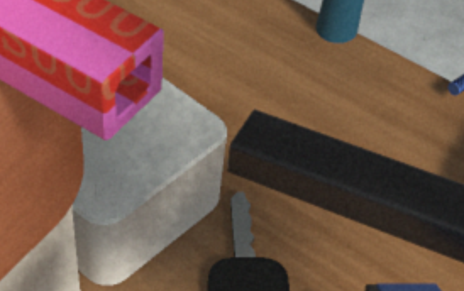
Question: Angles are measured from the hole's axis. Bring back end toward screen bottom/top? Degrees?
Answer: Toward screen bottom, 8°
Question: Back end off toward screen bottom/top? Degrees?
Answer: Toward screen top, 8°
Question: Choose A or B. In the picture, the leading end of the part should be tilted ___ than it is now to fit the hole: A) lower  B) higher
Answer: B
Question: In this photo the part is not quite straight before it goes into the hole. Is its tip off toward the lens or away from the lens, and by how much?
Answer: Toward the lens, 4°
